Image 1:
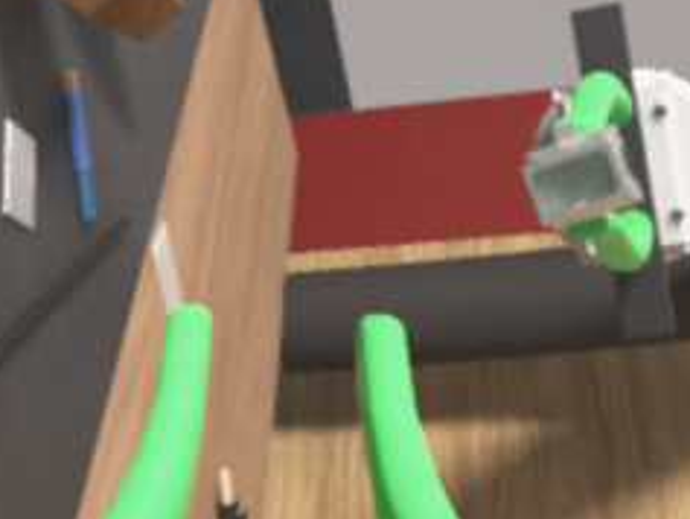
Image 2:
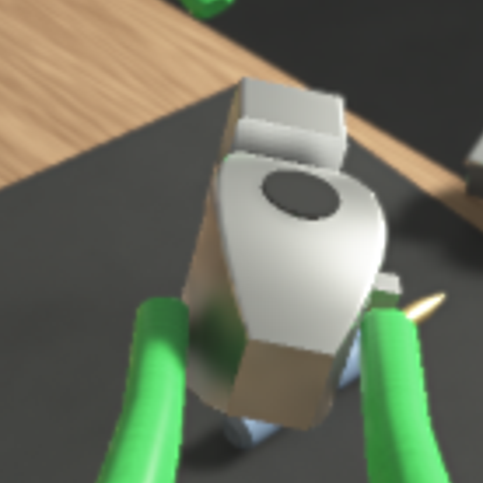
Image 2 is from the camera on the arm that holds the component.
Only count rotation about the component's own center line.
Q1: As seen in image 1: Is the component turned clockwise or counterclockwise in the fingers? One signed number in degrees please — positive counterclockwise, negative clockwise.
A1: 11
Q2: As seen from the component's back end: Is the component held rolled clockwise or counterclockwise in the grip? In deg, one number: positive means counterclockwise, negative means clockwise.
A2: -11
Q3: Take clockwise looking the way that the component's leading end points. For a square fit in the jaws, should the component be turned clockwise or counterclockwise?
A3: counterclockwise
